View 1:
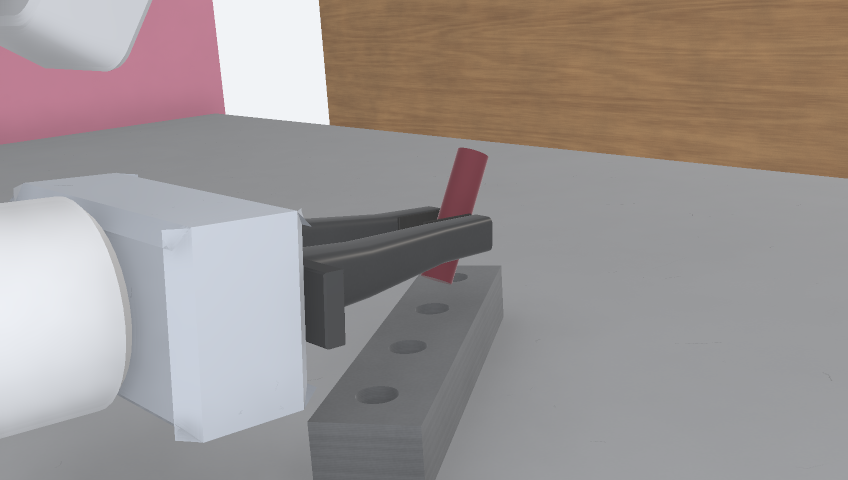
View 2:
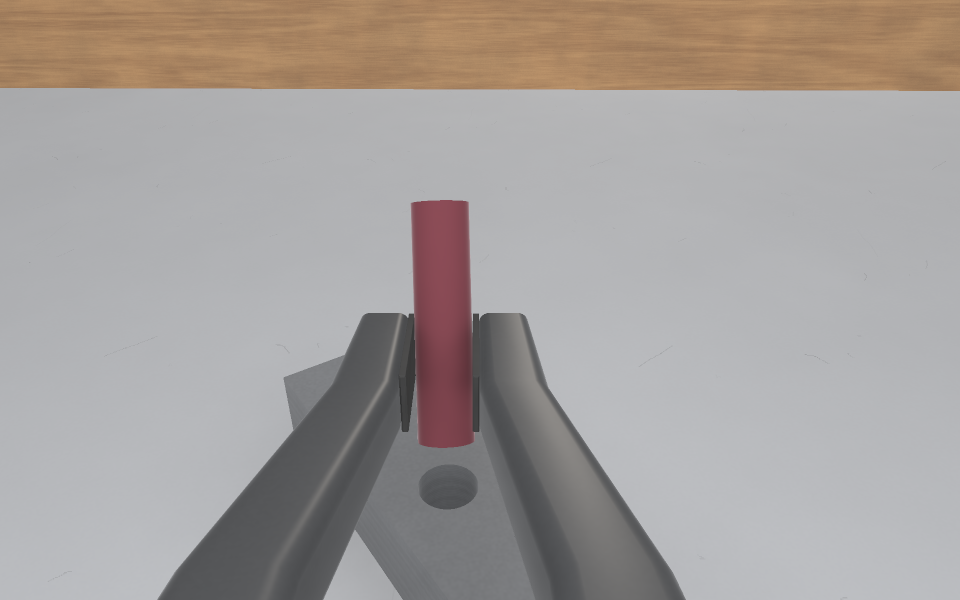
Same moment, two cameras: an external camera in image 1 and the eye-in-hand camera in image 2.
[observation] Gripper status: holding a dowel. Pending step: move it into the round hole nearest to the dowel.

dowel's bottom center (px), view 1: (436, 279)
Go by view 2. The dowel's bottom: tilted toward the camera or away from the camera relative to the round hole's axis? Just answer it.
toward
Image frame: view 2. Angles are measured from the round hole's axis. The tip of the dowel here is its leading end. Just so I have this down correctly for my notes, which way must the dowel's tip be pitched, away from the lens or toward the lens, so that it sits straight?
Away
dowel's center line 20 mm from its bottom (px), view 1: (453, 221)
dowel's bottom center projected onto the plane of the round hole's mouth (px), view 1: (437, 306)
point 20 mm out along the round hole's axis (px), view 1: (428, 248)
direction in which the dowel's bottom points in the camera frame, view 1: [-0.28, 0.95, -0.11]
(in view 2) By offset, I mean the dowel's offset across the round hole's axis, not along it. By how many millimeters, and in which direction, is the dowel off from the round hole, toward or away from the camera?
2.6 mm away from the camera
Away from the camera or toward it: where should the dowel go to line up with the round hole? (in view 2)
Toward it
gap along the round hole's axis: 9.0 mm
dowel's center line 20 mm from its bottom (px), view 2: (443, 332)
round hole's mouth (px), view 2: (448, 486)
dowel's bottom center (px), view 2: (446, 440)
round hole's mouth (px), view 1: (432, 308)
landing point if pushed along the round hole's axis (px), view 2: (447, 475)
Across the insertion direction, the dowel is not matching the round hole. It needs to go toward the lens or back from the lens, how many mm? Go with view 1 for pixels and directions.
Toward the lens, 1.9 mm.
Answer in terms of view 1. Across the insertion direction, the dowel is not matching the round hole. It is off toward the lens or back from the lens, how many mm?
Back from the lens, 1.9 mm.
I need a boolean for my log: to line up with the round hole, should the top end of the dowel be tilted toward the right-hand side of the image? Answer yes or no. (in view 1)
no
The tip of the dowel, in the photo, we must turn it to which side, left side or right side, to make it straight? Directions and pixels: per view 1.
right
